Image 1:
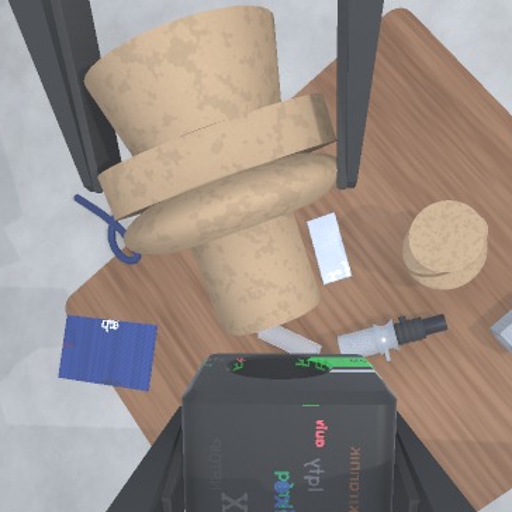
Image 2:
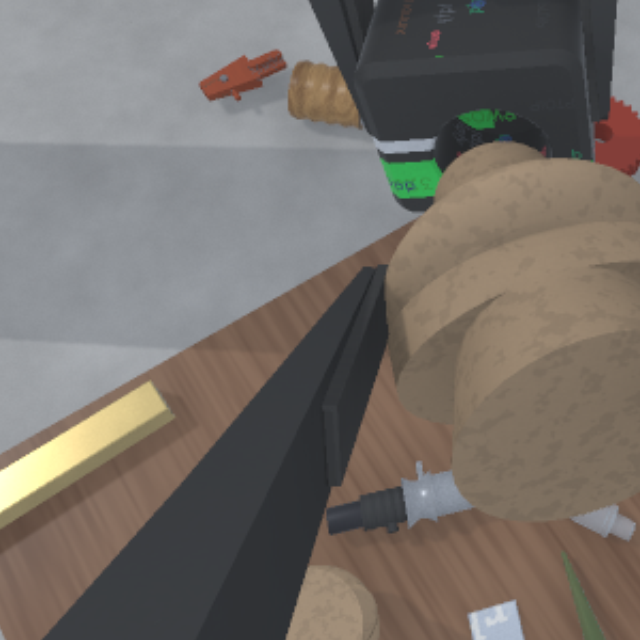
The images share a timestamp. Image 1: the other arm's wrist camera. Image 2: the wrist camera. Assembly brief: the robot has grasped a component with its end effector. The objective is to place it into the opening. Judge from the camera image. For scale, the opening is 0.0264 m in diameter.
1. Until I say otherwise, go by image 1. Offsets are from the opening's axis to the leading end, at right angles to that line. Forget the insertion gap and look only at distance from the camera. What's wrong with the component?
Too close to the camera.
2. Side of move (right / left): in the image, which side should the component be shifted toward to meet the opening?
Right
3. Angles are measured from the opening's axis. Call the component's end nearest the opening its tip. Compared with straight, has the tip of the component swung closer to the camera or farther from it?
farther
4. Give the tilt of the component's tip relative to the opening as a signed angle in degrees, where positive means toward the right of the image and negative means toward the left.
+19°
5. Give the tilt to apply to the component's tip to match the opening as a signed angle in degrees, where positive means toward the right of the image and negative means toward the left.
-19°
